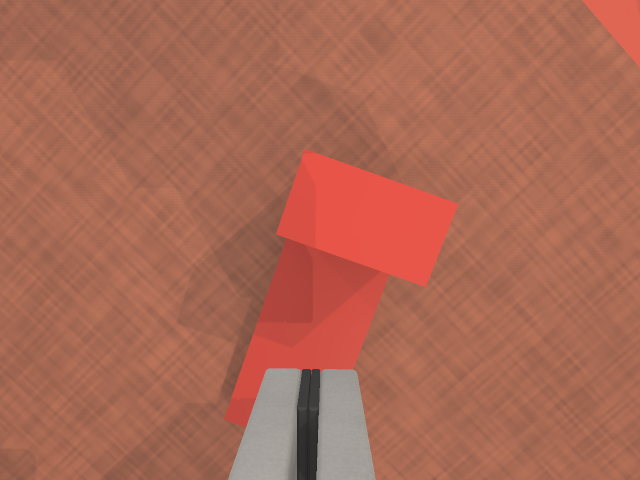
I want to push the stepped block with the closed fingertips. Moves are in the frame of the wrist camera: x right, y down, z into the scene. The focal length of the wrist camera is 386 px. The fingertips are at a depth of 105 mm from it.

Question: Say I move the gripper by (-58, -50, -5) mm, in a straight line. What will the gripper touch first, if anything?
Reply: Nothing

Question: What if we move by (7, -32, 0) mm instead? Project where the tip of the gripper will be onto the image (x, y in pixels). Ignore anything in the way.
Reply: (335, 292)
